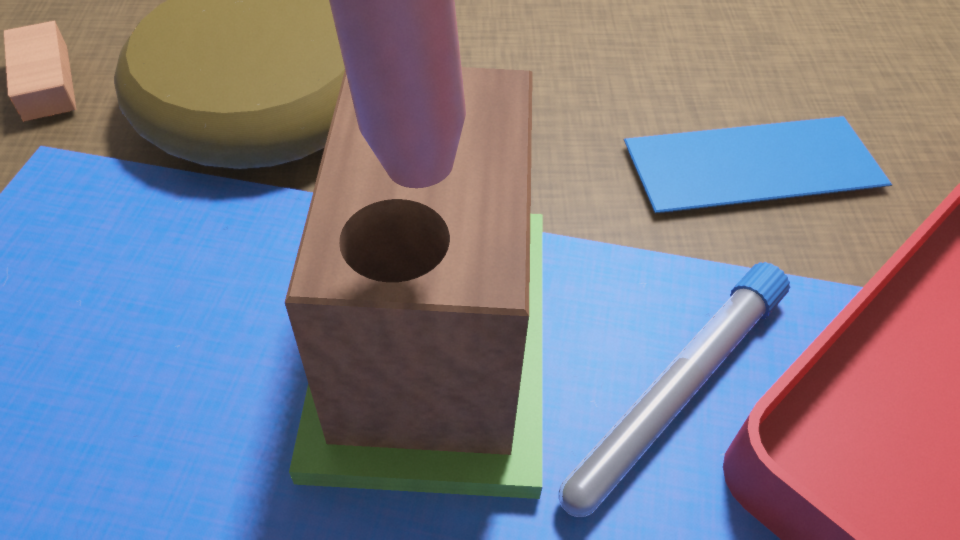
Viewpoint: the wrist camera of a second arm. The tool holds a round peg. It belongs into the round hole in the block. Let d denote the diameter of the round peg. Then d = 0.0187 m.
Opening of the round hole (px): (394, 238)
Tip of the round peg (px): (420, 166)
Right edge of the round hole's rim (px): (449, 235)
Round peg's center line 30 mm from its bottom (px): (395, 16)
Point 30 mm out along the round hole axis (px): (384, 127)
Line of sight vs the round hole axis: 41°
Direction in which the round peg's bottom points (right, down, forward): [0.07, 0.67, 0.74]
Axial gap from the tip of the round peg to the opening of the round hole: 21.9 mm
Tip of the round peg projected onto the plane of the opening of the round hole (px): (424, 243)
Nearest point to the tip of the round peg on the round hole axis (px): (387, 161)
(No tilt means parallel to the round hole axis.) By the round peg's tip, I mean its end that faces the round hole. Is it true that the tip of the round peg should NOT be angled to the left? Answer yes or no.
no
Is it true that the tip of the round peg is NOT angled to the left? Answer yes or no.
yes
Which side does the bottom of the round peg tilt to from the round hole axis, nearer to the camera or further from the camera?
Nearer
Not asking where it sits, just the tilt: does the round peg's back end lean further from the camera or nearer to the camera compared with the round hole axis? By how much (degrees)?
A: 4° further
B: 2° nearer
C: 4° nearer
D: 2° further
A
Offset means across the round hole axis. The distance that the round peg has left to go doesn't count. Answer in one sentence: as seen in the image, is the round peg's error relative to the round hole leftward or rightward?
Its error is rightward.
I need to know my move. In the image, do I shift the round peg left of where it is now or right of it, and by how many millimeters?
Left of it, 5.9 mm
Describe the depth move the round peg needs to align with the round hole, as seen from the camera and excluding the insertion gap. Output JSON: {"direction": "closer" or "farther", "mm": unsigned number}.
{"direction": "farther", "mm": 1.8}
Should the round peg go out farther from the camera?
Yes
